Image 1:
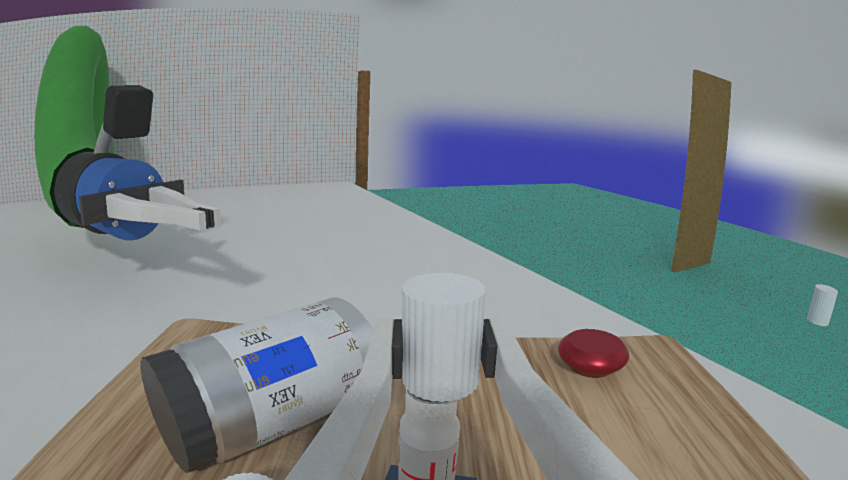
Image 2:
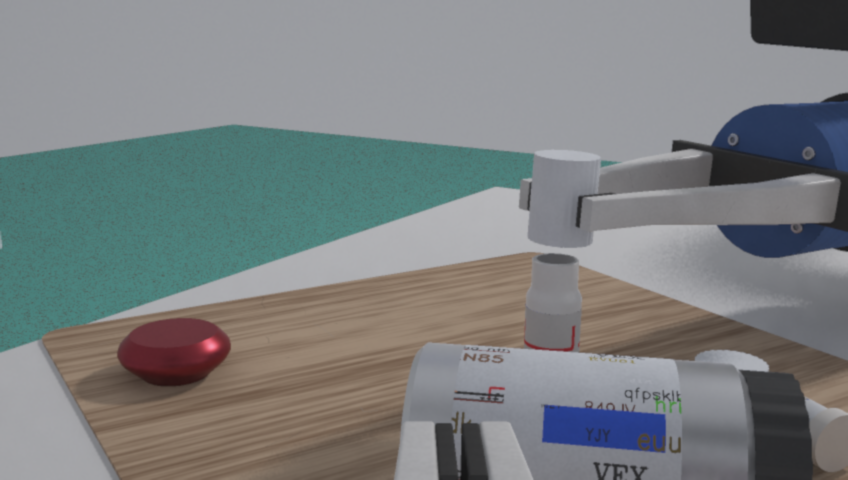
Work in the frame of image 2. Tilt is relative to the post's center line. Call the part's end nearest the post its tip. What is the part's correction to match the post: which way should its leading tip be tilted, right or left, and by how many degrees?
Right, 2.3 degrees

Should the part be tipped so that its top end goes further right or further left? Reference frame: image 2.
left

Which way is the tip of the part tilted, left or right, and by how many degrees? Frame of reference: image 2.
Left, 2.3 degrees

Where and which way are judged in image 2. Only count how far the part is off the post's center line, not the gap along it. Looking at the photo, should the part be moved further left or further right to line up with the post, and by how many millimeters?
Further left, 1 mm

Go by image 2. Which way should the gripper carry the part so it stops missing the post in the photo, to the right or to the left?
It should carry it to the left.

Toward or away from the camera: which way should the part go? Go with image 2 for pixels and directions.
Toward the camera

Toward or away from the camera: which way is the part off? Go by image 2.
Away from the camera

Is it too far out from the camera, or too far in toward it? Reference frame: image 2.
Too far out from the camera, 4 mm.
